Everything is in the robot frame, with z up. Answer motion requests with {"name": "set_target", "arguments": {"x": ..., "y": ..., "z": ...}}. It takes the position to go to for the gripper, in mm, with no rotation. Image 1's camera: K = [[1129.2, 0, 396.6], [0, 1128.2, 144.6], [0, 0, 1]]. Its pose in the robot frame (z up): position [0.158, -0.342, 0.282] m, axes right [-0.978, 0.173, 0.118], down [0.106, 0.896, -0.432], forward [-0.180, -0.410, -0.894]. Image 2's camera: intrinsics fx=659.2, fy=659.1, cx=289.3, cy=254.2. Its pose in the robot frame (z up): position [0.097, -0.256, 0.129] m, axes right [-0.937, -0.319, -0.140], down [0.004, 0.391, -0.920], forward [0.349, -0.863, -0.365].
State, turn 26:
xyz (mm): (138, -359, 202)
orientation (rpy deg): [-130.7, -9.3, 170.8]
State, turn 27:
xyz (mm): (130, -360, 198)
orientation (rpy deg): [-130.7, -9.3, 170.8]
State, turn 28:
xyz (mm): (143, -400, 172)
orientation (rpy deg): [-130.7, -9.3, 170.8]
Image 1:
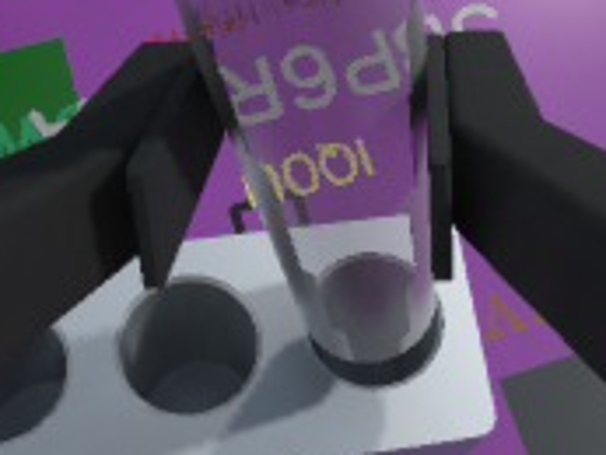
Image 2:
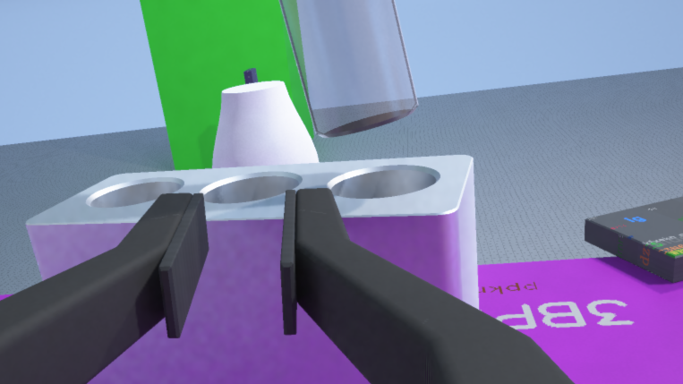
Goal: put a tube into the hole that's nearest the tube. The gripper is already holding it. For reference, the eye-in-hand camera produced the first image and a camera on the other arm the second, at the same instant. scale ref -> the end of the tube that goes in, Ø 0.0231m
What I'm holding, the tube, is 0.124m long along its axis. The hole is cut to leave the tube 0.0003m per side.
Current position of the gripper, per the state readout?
(143, -400, 172)

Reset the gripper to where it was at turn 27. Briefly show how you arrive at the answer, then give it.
Now at (143, -400, 172)
Move by (-13, 40, 26)
x: 143 - 13 = 130
y: -400 + 40 = -360
z: 172 + 26 = 198
Answer: {"name": "set_target", "arguments": {"x": 130, "y": -360, "z": 198}}

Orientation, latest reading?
[-130.7, -9.3, 170.8]

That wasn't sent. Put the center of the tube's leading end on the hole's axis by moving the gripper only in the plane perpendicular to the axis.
{"name": "set_target", "arguments": {"x": 141, "y": -400, "z": 172}}
